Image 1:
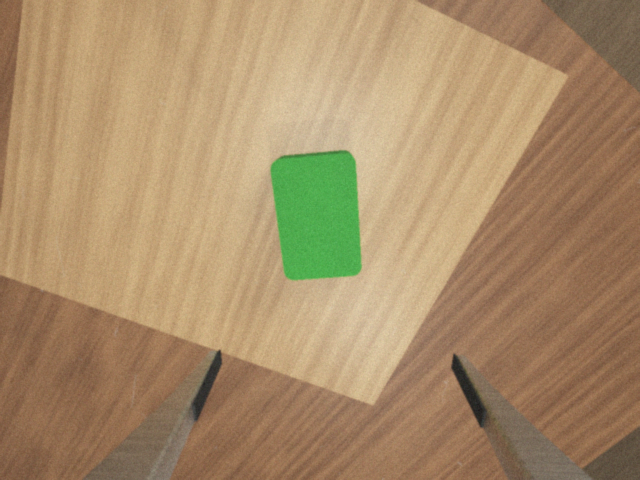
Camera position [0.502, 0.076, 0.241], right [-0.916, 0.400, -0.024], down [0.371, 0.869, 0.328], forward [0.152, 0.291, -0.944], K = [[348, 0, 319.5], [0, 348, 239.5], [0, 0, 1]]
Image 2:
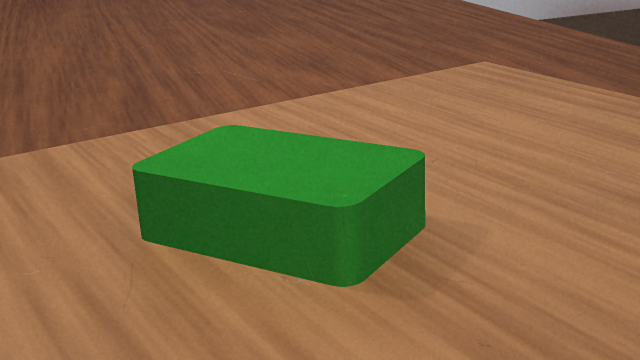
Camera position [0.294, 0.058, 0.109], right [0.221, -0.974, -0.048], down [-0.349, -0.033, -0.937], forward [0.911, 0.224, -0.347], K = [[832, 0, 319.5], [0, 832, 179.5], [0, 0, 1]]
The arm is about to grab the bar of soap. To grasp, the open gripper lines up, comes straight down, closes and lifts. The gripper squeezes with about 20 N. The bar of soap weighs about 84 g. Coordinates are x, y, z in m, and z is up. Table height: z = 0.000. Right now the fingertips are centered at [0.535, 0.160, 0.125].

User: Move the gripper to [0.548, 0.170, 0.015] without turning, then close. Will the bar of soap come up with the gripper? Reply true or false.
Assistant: false

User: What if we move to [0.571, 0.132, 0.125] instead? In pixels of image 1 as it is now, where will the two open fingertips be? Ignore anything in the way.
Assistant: [108, 330] and [341, 334]

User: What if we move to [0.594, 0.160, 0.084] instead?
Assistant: [147, 342] and [318, 345]
